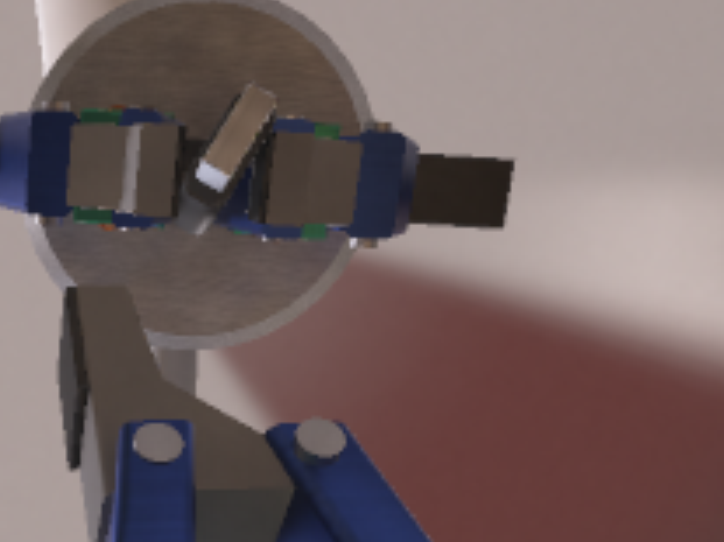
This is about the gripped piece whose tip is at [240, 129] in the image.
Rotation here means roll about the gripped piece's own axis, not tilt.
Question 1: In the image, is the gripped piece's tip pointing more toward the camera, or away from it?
toward
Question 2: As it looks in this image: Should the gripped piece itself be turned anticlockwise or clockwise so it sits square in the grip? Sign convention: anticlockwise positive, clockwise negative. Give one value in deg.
27
